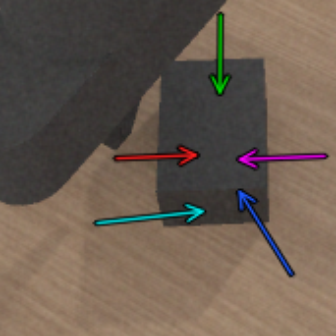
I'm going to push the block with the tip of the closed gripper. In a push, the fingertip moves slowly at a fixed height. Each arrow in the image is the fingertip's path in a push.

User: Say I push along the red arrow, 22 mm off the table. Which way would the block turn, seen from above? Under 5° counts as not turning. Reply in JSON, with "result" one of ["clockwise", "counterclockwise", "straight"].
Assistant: {"result": "counterclockwise"}
